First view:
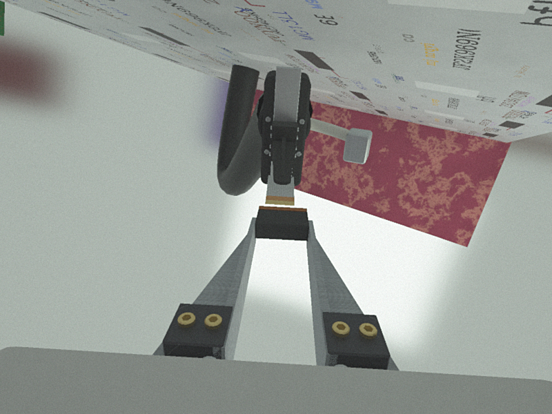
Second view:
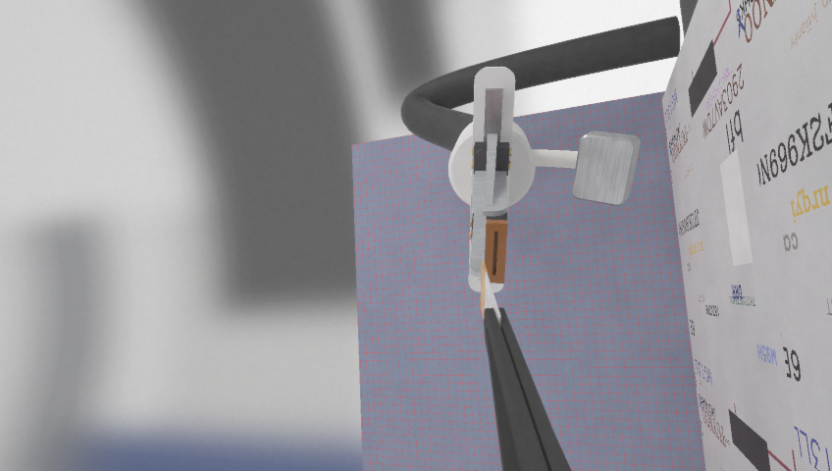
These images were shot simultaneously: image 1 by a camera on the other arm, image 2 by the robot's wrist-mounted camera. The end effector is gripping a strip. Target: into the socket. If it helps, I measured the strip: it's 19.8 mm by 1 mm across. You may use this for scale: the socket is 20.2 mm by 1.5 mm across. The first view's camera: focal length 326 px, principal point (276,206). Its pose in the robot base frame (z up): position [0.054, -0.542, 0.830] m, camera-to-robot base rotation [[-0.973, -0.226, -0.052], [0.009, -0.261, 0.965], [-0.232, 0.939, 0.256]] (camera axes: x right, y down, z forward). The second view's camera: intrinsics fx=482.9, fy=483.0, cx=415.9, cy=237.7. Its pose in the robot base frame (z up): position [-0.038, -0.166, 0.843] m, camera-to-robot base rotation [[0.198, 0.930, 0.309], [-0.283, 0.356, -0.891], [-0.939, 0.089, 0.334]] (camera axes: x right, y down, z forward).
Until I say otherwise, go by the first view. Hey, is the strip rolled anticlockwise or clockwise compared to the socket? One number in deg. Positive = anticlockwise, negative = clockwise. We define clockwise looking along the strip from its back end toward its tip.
1
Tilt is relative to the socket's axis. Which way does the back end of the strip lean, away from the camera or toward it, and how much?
Toward the camera, 9 degrees.
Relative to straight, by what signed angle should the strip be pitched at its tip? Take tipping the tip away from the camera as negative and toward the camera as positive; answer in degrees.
+9°
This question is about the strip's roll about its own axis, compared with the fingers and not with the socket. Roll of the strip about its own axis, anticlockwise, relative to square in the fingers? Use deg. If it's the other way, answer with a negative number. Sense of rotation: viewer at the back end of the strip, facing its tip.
0
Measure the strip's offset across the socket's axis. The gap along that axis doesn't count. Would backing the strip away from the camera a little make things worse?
Yes
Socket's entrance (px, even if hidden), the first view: (282,213)
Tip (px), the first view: (279,204)
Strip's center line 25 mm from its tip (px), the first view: (280,186)
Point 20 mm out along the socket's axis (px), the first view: (283,201)
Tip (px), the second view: (482,284)
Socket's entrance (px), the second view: (495,253)
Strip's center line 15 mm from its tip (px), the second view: (487,302)
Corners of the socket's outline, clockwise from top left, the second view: (494,231), (498,231), (496,275), (492,275)
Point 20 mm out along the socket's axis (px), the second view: (495,272)
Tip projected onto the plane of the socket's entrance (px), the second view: (483,258)
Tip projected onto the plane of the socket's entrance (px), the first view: (278,221)
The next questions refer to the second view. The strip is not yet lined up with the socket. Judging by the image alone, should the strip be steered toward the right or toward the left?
Toward the right
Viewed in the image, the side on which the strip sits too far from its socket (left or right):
Left
